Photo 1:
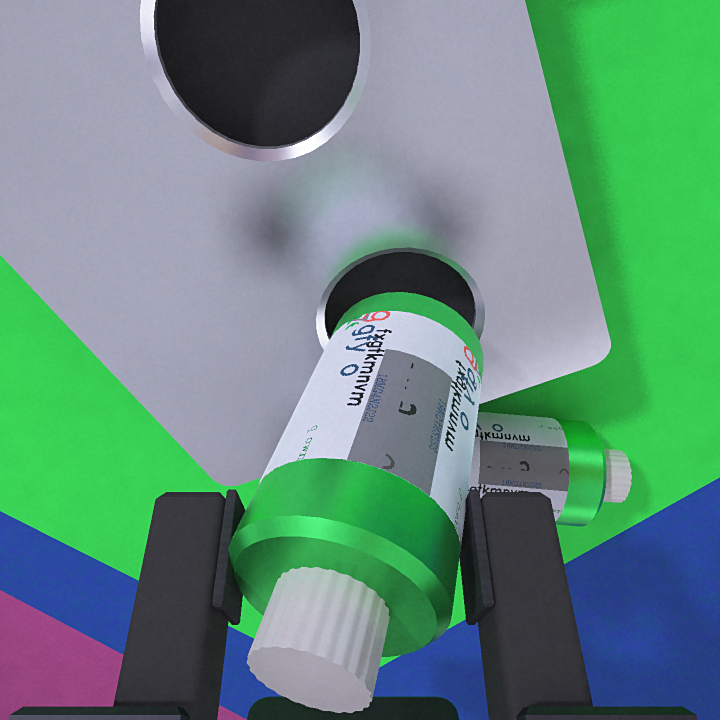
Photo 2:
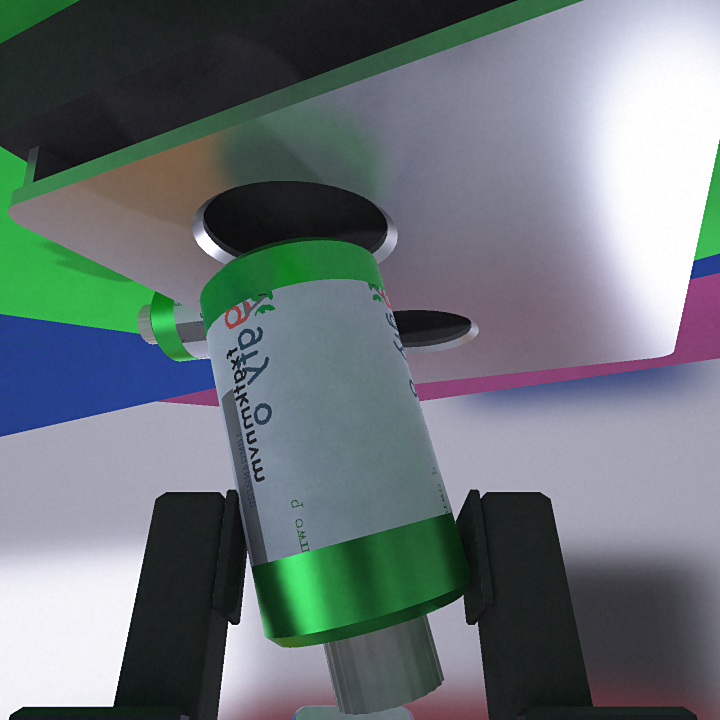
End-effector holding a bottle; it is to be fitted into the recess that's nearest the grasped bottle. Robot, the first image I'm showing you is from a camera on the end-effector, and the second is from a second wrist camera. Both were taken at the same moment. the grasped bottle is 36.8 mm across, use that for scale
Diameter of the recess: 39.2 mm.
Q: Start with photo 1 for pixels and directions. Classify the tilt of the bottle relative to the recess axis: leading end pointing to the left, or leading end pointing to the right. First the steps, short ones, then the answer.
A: Leading end at (407, 353)
50 mm back along its center line: (356, 520)
If it were straight, that would be at (429, 525)
The difference has a component of 71.6 px to the left
At about 5.69 px/mm, that's 71.6 / 5.69 = 12.6 mm
Its rear end leans asin(12.6 / 50) = 15° that way, so its leading end points to the right
Answer: right
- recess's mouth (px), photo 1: (400, 324)
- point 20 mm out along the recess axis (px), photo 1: (406, 373)
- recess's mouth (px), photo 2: (296, 239)
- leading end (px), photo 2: (289, 280)
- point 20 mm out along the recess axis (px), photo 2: (293, 327)
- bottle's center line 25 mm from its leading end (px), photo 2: (317, 394)
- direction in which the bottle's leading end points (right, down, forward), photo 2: [-0.25, -0.92, 0.29]
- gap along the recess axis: 10.3 mm
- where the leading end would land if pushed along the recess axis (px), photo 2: (290, 235)
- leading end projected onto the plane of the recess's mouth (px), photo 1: (404, 329)
